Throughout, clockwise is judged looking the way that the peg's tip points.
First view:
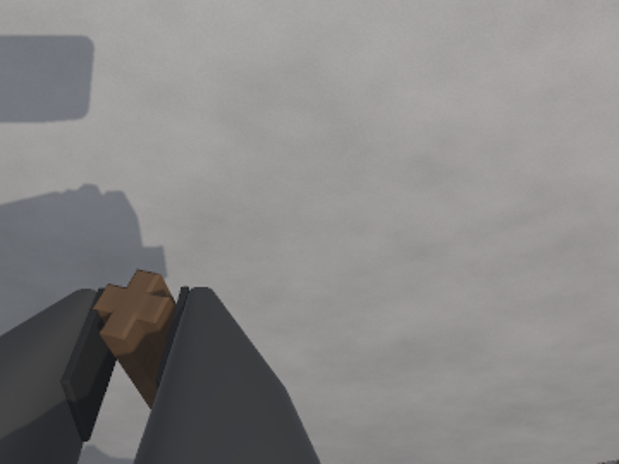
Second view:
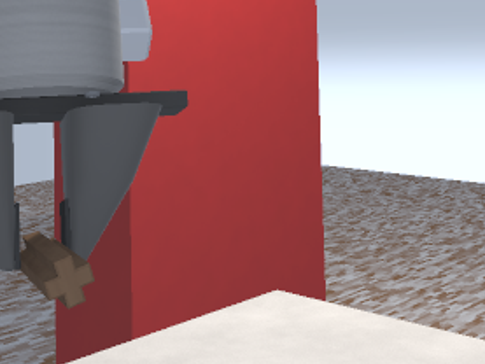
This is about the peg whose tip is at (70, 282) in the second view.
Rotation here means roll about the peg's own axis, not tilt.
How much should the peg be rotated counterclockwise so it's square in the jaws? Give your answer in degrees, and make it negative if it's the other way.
16.9

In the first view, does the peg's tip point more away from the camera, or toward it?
away
